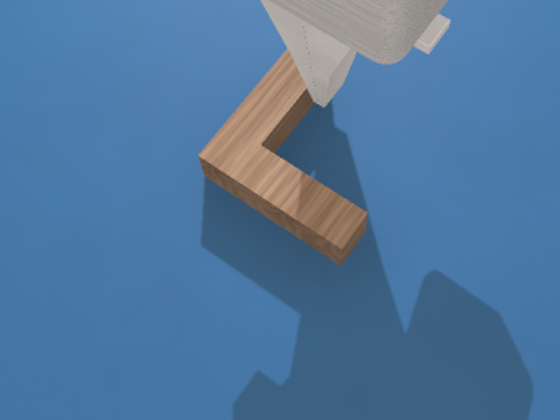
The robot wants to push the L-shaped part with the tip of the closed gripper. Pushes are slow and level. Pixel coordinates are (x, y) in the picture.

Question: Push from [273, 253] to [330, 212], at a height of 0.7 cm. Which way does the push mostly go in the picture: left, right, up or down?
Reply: right

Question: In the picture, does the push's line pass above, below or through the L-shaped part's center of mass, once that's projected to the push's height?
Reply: Below it

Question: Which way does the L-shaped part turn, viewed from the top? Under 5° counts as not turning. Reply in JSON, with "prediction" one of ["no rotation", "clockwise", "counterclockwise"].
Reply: {"prediction": "counterclockwise"}
